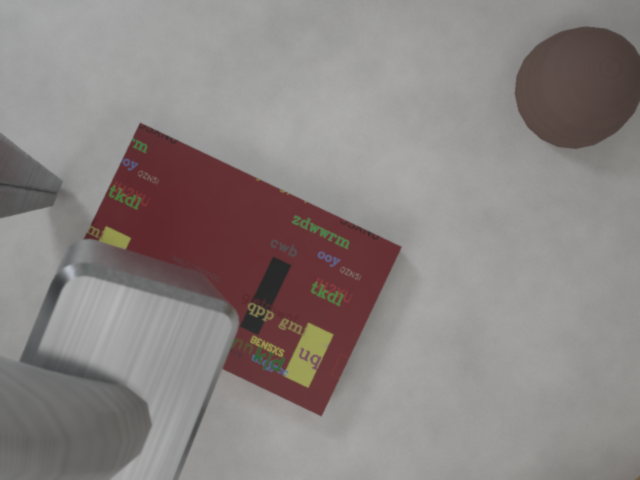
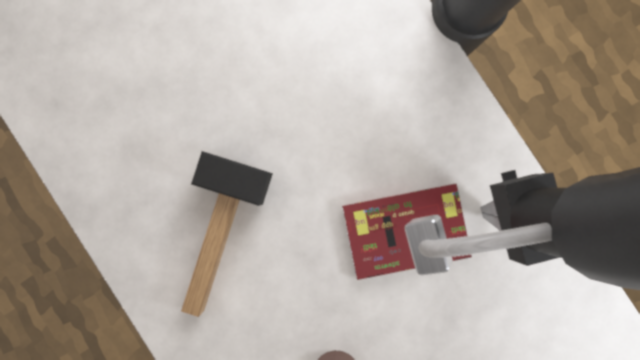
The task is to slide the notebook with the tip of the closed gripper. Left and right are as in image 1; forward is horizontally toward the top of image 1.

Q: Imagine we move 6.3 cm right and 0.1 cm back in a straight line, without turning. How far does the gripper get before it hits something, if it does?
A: About 2.7 cm
